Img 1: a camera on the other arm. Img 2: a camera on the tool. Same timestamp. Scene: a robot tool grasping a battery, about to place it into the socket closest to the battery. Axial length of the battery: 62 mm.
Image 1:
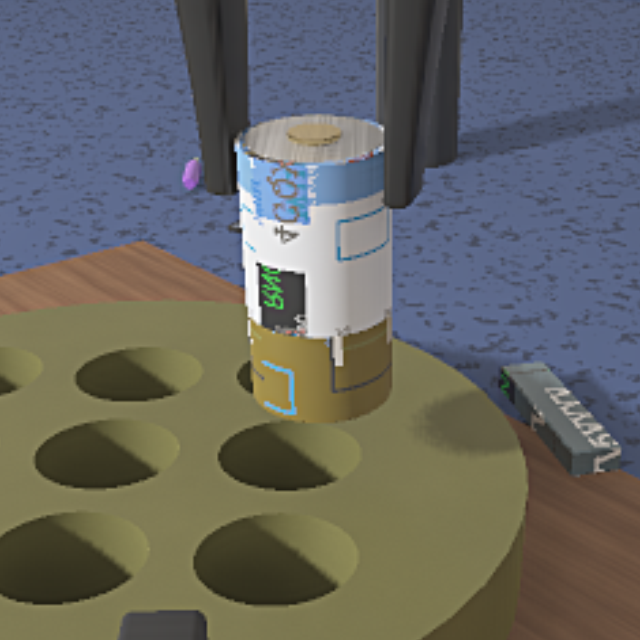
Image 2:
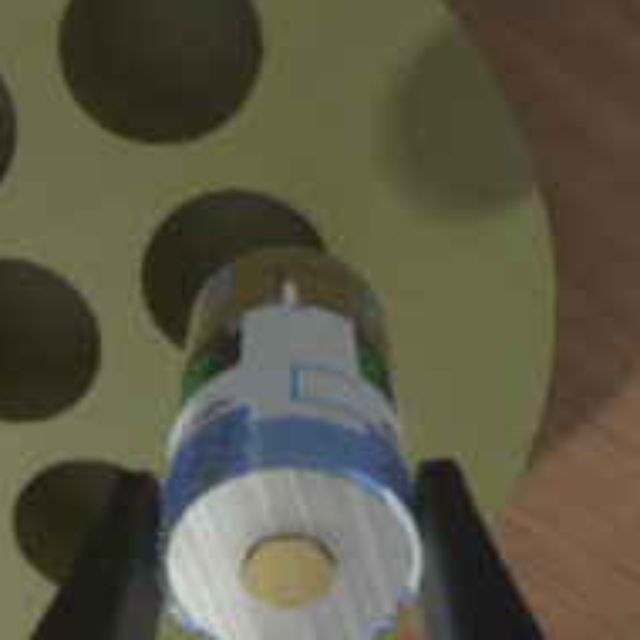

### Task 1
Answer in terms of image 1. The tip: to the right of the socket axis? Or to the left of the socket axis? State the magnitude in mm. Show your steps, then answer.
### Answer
Tip at (322, 388), socket at (289, 453)
Gap along the axis ≈ 20.4 mm
Pushed straight in, it lands at (324, 462)
Its miss has a component of 33.8 px to the right
Scale that way ≈ 4.03 px/mm
Offset = 33.8 / 4.03 = 8.4 mm
Answer: right, 8.4 mm
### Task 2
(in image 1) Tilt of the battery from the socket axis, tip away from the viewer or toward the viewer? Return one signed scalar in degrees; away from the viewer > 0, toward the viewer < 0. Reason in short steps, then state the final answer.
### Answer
Tip at (322, 388)
50 mm back along its center line: (315, 187)
If it were straight, that would be at (319, 182)
The difference has a component of 4.4 px toward the viewer
At about 1.37 px/mm, that's 4.4 / 1.37 = 3.2 mm
Its rear end leans asin(3.2 / 50) = 4° that way, so its tip points away from the viewer
Answer: 4
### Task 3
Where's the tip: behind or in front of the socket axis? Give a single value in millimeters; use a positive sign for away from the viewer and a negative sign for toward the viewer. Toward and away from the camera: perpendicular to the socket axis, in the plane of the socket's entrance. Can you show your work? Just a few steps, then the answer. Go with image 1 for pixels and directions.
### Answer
Image 1: tip at (322, 388), socket at (289, 453)
Image 2: tip at (287, 334), socket at (236, 281)
Let g be the gap along the axis, d the offset away from image 1's camera, and s the offset to the right in image 1
s ≈ 8.4 mm
In image 1 it looks 15.4 mm out along the axis: 0.87 g + 0.49 d - 0.01 s = 15.4
In image 2 it looks 7.8 mm out along the axis: 0.36 g - 0.83 d - 0.43 s = 7.8
Solving: g = 20.5 mm, d = -4.8 mm
Answer: -4.8
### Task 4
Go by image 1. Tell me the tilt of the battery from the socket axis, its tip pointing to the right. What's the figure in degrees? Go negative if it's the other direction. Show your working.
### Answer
Tip at (322, 388)
50 mm back along its center line: (315, 187)
If it were straight, that would be at (319, 182)
The difference has a component of 3.4 px to the left
At about 4.63 px/mm, that's 3.4 / 4.63 = 0.7 mm
Its rear end leans asin(0.7 / 50) = 1° that way, so its tip points to the right
Answer: 1
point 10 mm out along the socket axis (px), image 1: (288, 418)
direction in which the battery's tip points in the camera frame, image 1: [0.01, 0.83, 0.56]
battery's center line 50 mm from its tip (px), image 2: (288, 514)
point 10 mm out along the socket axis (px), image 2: (233, 301)
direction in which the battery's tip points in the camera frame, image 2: [0.04, -0.60, 0.80]
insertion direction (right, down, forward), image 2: [0.05, -0.55, 0.84]
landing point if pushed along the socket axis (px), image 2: (287, 290)
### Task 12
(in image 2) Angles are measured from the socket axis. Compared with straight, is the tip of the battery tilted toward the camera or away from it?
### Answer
The tip is tilted 4° toward the camera.
